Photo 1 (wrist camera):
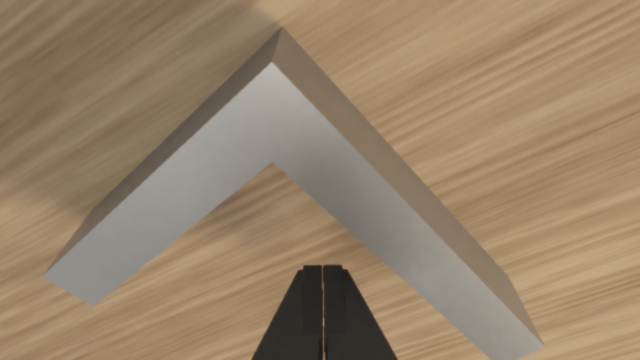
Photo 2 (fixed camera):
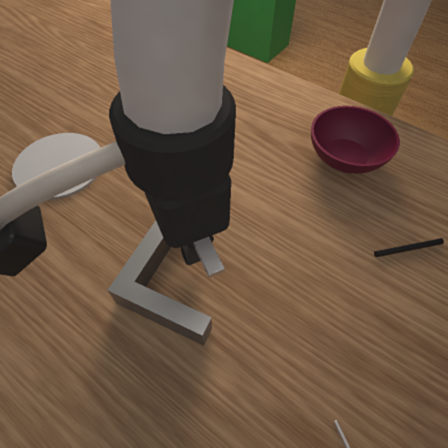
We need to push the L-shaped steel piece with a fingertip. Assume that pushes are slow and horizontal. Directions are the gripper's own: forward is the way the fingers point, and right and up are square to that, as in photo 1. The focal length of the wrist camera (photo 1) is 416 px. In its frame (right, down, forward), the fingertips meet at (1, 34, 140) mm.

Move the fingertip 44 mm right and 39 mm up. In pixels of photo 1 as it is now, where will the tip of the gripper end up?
(478, 184)

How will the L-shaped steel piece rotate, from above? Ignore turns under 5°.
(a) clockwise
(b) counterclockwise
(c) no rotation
b
